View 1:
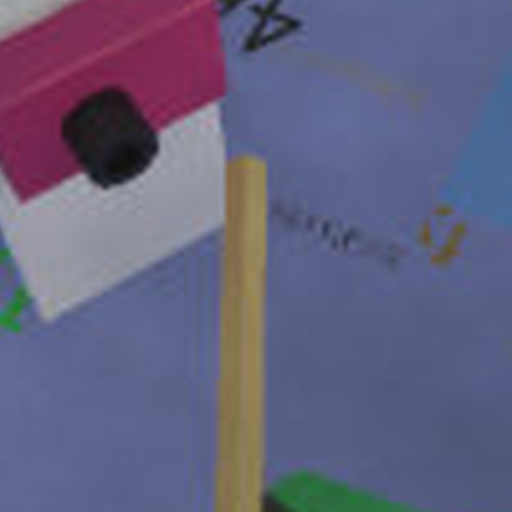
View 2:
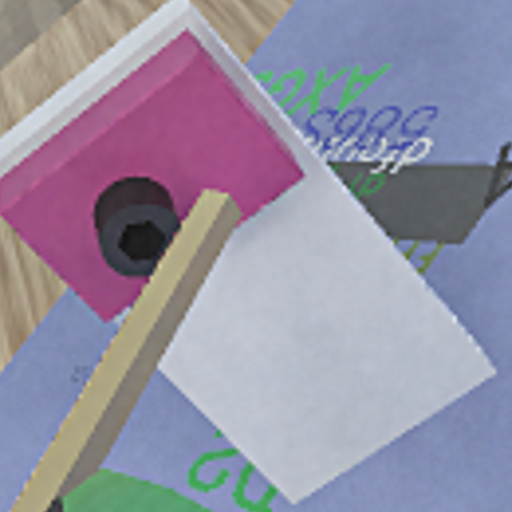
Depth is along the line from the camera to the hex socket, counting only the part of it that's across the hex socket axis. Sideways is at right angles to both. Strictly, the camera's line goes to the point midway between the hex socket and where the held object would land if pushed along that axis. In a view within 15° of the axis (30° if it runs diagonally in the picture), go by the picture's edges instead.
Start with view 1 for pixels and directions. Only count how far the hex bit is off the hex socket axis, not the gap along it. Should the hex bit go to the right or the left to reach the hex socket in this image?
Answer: The left

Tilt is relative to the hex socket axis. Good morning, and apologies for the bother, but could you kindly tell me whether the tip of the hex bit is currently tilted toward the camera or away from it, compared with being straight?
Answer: Away

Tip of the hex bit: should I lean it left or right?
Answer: Left.

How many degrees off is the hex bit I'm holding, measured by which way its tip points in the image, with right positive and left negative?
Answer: 28.5°
